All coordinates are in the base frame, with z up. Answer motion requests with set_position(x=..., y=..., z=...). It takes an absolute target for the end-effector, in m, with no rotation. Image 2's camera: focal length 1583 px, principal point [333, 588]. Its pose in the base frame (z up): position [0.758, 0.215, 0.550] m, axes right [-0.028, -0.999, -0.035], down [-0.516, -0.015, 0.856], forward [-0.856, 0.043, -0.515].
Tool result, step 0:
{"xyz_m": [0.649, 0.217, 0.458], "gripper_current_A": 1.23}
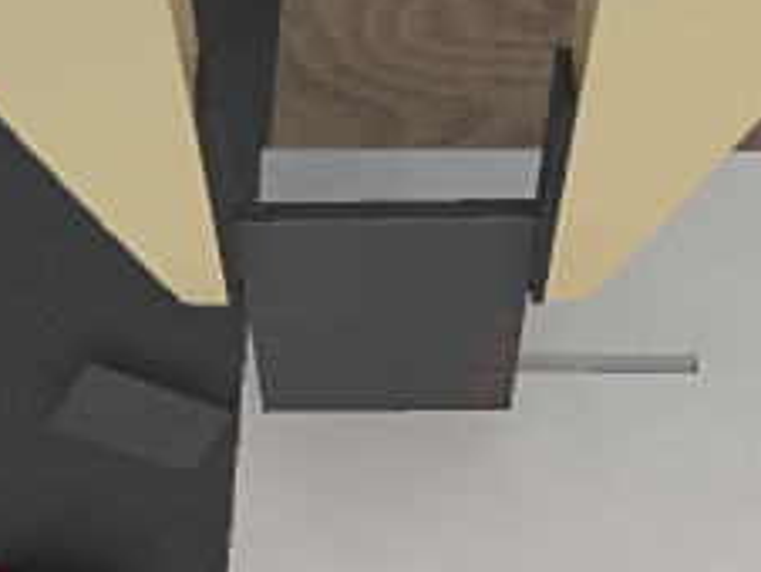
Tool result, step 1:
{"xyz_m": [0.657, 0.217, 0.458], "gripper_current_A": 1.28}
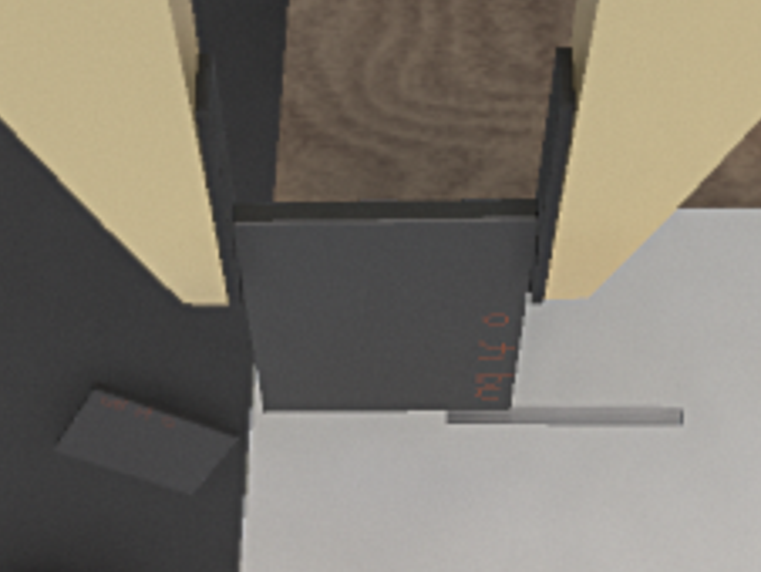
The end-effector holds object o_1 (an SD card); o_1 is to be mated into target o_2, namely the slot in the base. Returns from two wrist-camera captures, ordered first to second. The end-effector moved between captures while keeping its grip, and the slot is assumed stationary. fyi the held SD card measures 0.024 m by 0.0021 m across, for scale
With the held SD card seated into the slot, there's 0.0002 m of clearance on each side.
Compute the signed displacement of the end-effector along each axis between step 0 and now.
[0.008, 0.000, 0.000]
